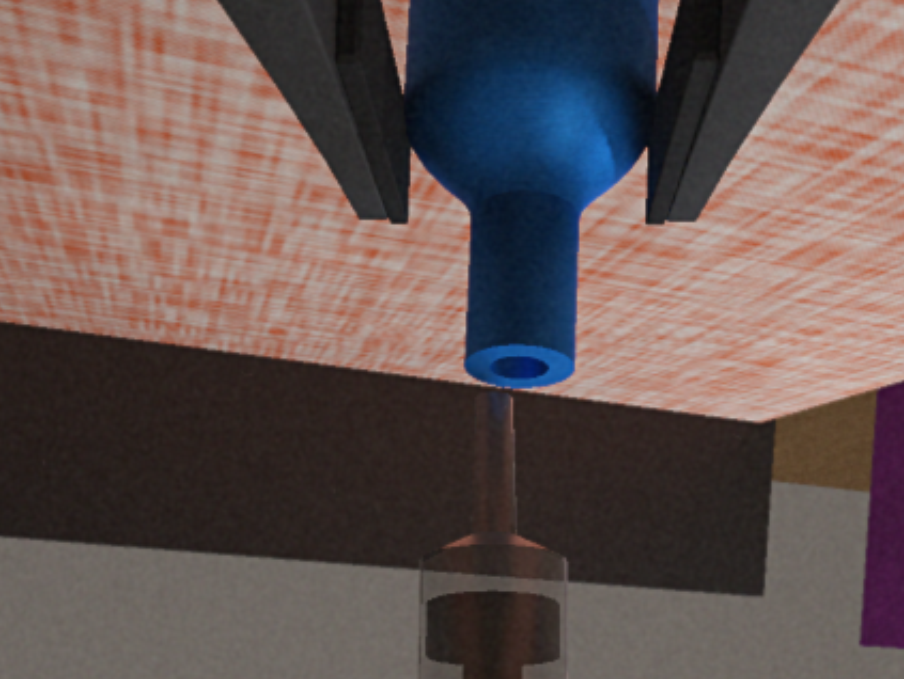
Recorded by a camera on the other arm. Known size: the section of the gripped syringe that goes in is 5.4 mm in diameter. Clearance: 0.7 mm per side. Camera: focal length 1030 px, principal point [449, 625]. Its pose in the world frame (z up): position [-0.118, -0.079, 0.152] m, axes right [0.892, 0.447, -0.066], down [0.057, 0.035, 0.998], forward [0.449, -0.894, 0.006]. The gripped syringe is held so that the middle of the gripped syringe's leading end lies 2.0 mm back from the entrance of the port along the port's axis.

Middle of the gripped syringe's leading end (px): [494, 398]
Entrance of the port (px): [519, 367]
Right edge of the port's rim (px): [548, 368]
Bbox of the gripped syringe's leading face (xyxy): [475, 391, 512, 405]
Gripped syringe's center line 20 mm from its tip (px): [493, 563]
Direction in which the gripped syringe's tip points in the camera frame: [0.01, -0.98, 0.18]
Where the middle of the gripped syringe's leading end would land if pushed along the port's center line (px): [494, 382]
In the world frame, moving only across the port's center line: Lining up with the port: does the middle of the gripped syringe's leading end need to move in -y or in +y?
+y
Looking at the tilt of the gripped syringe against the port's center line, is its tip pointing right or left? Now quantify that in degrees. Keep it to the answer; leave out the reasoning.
2° left
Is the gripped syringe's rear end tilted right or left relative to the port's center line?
Right
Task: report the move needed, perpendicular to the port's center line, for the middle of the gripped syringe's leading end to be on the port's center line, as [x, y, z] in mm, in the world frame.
[0.1, 5.4, -0.8]
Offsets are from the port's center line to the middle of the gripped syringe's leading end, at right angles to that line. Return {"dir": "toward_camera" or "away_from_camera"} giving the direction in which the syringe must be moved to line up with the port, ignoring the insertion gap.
{"dir": "toward_camera"}
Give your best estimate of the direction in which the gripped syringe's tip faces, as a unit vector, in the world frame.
[0.04, -0.19, -0.98]
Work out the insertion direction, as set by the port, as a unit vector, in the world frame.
[0.05, -0.14, -0.99]
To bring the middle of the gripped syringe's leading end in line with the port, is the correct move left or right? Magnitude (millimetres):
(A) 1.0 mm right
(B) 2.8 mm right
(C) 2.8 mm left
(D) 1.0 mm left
B
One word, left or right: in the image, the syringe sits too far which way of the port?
left
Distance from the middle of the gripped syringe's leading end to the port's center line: 5.4 mm
